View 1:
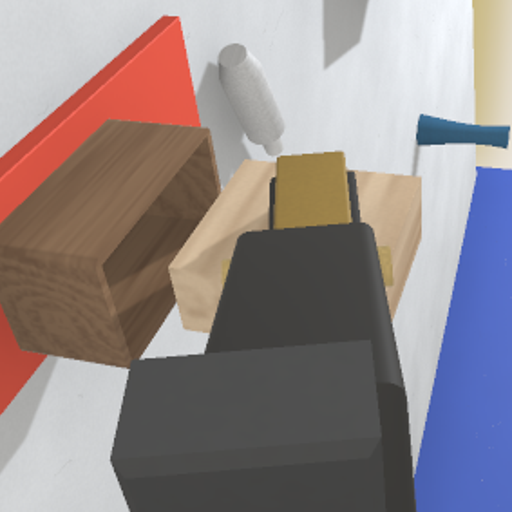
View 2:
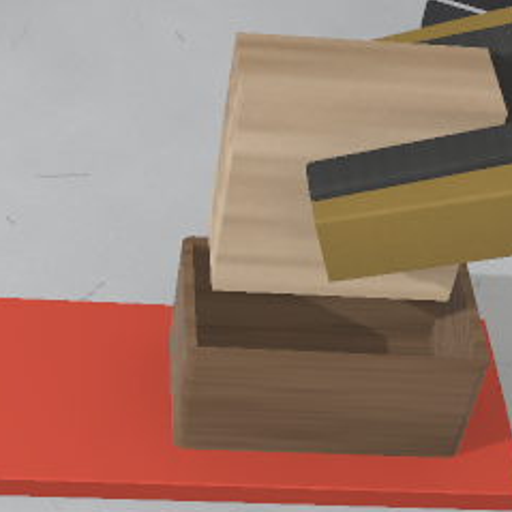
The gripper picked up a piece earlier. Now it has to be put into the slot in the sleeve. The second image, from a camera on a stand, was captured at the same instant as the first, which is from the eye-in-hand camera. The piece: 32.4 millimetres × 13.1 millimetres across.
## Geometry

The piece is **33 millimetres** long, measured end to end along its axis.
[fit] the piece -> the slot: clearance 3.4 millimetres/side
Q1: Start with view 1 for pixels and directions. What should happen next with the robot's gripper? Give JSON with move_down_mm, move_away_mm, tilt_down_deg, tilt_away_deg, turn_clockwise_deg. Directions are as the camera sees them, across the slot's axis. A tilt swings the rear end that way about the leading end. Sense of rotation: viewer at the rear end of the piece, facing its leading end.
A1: {"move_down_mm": 1.3, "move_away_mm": -1.6, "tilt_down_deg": 0, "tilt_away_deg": 0, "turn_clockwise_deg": 0}
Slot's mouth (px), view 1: (171, 241)
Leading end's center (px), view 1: (216, 239)
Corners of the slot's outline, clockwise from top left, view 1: (207, 135), (223, 223), (131, 360), (101, 265)
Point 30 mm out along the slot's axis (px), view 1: (335, 262)
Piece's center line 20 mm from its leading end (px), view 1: (325, 253)
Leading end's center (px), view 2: (326, 261)
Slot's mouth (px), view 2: (331, 299)
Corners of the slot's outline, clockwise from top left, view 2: (192, 243), (455, 256), (479, 358), (196, 346)
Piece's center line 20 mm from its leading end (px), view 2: (351, 152)
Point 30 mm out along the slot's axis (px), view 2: (370, 139)
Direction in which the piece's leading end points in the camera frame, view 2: [-0.11, 0.74, 0.67]
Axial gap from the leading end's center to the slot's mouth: 7.5 mm
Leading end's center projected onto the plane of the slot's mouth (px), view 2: (317, 298)
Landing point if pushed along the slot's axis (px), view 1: (176, 234)
